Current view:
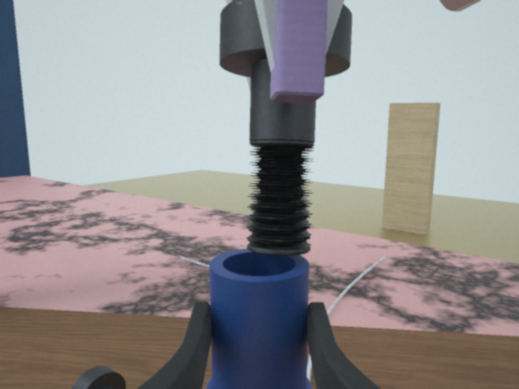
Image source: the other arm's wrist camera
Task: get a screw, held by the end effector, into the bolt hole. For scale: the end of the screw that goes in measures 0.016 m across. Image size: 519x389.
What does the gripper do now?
Swing the screw's top 7° towards the camera, pivoting on its lower end. Shift the screw 4.6 mm left and 3.4 mm towards the camera. Then guide it straight in.
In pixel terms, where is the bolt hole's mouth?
(259, 262)
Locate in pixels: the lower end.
(278, 249)
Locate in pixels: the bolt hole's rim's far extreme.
(260, 251)
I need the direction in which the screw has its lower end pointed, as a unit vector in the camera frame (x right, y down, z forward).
[-0.03, 1.00, 0.07]
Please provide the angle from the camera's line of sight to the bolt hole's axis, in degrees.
71°
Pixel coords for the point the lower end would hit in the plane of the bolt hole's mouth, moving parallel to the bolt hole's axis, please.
(278, 258)
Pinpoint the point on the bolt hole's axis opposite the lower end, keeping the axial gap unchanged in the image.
(259, 254)
